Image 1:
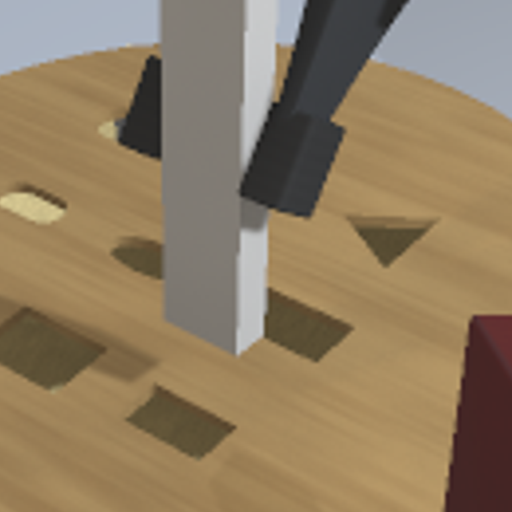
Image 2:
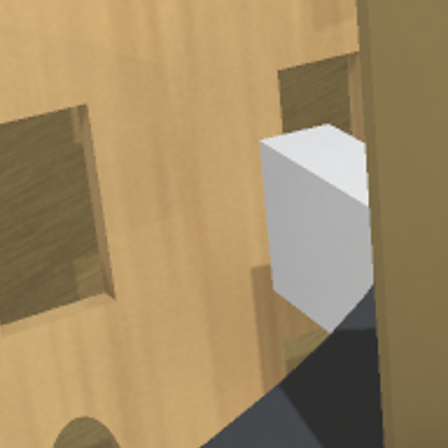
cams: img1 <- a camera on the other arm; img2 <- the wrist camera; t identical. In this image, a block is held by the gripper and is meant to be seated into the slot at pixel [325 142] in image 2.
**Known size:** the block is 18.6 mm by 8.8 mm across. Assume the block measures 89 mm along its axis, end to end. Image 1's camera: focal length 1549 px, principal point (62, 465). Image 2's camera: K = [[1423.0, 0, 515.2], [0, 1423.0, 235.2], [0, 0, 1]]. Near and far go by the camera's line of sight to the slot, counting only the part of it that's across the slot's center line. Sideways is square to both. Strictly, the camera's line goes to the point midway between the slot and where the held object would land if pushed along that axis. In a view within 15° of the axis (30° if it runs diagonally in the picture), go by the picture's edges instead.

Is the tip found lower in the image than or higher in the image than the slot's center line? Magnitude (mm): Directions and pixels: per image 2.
8 mm lower
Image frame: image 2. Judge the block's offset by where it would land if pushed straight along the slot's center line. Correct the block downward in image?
No
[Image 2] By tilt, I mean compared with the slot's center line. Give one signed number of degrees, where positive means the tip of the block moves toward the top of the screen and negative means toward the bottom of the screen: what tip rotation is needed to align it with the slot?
-2.7
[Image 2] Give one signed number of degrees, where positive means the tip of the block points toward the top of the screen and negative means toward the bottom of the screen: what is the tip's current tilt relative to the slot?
2.7
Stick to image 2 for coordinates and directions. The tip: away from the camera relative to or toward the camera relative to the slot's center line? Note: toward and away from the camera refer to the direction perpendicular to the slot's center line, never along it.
toward
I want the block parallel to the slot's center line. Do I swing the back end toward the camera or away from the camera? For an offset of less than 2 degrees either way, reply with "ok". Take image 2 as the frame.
away
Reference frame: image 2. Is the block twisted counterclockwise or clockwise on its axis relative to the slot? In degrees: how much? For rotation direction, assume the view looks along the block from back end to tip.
0.0 degrees
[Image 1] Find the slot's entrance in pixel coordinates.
(176, 421)
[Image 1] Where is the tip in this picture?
(213, 328)
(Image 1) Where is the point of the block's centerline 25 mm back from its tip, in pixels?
(214, 223)
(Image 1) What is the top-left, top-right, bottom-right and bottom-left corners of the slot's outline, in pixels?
(116, 416), (154, 383), (237, 426), (199, 461)
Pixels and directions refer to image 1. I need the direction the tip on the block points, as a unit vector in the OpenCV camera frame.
[0.05, 0.74, 0.67]
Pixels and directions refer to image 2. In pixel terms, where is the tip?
(300, 207)
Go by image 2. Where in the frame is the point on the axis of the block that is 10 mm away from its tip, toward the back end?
(342, 235)
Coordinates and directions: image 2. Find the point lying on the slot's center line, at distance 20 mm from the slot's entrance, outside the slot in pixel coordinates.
(418, 185)
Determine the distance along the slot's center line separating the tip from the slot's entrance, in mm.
15
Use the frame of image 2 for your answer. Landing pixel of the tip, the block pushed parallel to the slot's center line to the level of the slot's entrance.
(233, 171)
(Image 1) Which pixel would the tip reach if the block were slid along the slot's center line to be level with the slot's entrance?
(216, 384)
